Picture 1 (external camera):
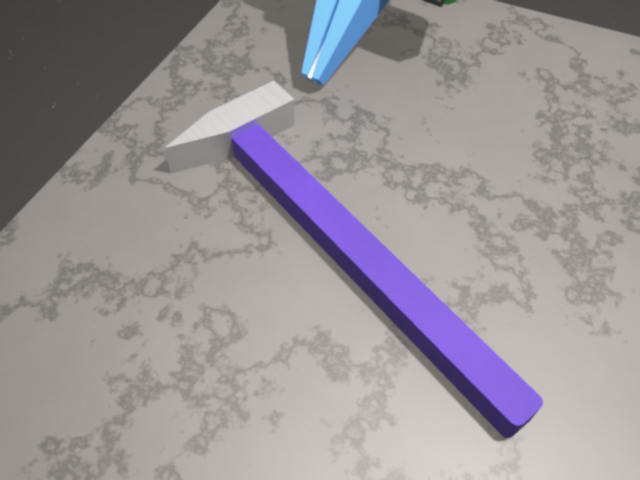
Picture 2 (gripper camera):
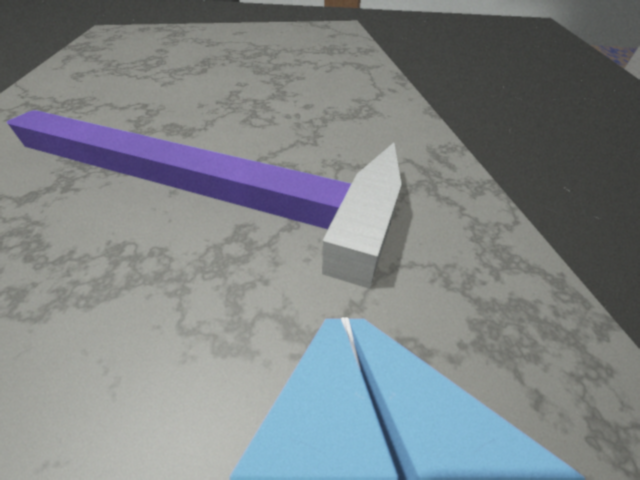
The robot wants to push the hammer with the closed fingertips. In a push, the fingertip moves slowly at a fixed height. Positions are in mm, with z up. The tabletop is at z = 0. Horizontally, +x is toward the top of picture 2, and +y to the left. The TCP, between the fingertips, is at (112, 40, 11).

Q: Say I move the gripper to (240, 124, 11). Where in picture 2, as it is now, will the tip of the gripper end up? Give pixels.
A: (202, 146)

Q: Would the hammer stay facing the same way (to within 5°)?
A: No

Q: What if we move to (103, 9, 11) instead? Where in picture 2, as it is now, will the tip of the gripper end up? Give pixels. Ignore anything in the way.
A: (436, 359)
